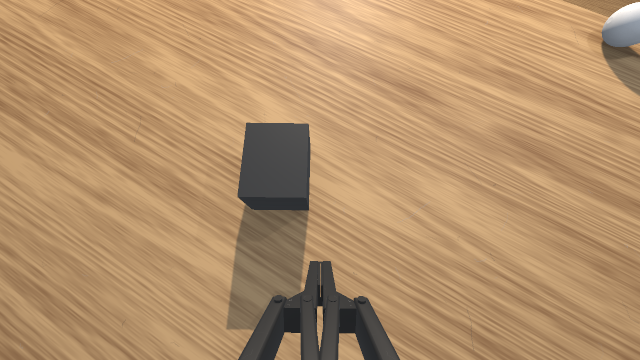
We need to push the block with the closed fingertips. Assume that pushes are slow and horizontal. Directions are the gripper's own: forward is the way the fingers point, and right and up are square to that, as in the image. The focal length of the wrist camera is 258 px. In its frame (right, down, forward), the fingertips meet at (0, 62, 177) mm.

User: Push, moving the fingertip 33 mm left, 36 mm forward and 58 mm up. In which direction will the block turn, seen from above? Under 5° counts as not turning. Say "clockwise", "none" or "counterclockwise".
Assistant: none

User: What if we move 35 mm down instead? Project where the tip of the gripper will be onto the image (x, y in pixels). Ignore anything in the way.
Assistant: (319, 315)

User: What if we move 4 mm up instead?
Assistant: (320, 265)

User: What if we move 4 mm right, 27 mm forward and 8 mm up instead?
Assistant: (326, 242)

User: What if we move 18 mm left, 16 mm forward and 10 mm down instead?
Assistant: (296, 270)
